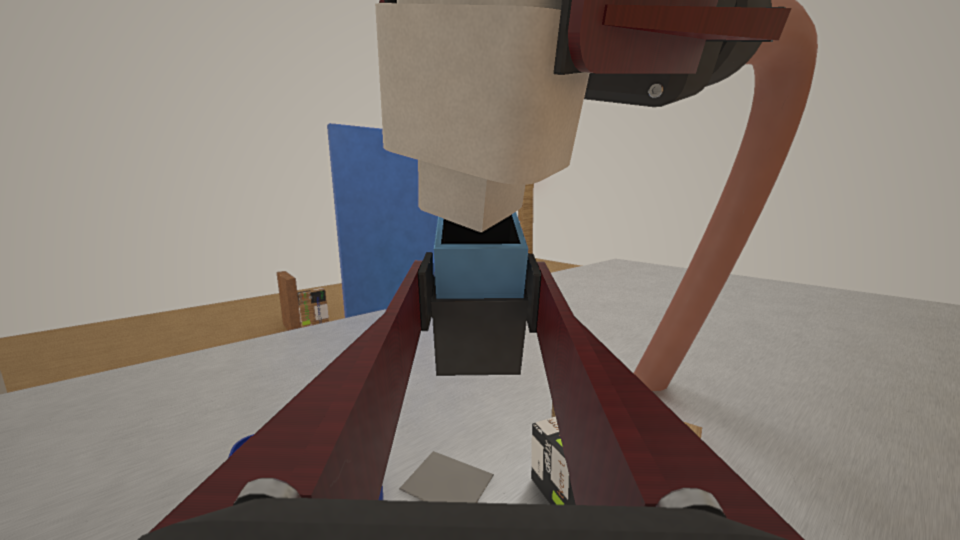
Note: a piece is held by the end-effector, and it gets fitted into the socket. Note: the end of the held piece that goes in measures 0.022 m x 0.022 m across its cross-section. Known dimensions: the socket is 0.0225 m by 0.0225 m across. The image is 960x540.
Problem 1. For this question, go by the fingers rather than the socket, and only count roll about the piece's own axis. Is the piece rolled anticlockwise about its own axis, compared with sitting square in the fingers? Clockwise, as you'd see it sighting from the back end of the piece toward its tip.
Yes
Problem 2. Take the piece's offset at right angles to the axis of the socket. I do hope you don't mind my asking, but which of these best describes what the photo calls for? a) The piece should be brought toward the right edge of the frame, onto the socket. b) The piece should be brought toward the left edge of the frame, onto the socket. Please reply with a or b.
a
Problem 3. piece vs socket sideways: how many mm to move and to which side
2.4 mm, right
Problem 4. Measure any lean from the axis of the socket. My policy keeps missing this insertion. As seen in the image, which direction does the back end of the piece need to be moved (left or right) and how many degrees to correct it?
Left, 3.7 degrees
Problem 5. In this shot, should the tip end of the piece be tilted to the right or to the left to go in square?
It should be tilted to the right.
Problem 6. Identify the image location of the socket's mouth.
(479, 227)
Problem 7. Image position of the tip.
(471, 210)
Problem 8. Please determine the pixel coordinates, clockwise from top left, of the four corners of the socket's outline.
(444, 212), (511, 212), (520, 244), (440, 244)
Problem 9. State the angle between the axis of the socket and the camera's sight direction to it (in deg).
64.7°
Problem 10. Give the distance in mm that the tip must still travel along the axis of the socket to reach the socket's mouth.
5.7 mm
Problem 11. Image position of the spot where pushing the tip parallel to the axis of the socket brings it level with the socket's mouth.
(471, 227)
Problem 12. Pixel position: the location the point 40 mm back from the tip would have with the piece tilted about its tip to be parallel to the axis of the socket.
(472, 52)
